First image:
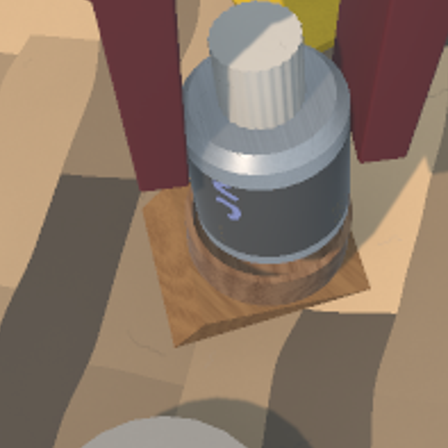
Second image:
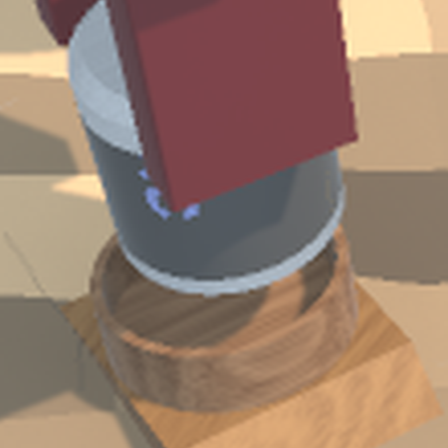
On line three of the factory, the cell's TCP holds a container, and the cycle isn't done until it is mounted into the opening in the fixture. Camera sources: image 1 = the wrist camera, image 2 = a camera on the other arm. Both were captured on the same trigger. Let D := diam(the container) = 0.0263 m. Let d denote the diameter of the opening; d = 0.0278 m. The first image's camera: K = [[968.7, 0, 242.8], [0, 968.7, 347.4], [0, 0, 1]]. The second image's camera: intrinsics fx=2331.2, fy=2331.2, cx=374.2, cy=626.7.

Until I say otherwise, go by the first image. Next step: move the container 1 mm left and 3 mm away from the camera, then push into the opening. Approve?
Not yet. Swing the container's rear end 6° right, pivoting on its leading end. Then make that move, and guide it straight in.
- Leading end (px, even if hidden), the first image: x=273, y=205
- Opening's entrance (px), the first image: x=268, y=209
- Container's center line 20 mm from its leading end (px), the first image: x=265, y=131
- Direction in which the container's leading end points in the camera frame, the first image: [0.09, 0.45, 0.89]
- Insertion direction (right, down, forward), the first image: [-0.01, 0.42, 0.91]
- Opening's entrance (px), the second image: x=218, y=267
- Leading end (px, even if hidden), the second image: x=233, y=220
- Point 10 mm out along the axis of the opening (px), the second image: x=203, y=199
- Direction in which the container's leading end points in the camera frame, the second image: [0.13, 0.56, 0.82]
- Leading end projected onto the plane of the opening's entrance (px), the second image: x=240, y=257
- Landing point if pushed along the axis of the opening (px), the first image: x=272, y=222
